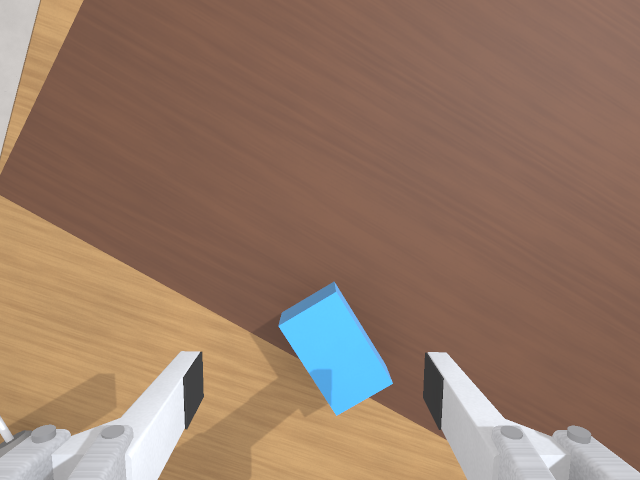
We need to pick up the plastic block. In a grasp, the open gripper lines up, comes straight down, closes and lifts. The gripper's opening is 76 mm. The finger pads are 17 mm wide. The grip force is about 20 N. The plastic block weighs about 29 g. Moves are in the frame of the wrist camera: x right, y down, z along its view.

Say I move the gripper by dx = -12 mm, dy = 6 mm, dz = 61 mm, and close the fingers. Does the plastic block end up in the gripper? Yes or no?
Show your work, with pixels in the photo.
Open fingertips: (214, 347) and (369, 348)
Their height above the table: 8 mm
Way in: a finger hits the plastic block at (373, 351).
Answer: No
